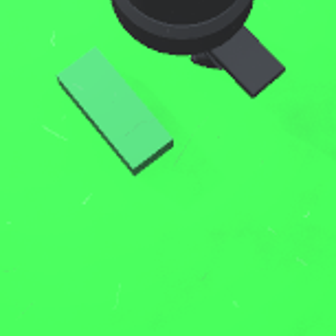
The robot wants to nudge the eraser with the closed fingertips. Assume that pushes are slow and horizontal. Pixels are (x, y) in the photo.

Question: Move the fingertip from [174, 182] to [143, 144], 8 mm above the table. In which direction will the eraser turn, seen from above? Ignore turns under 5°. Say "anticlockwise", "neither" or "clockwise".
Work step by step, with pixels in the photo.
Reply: In the photo, it goes mostly up.
The center of mass is at [114, 111].
The push's line passes through the center of mass.
Pushing up, through the center of mass, slides it with almost no turn.
Answer: neither
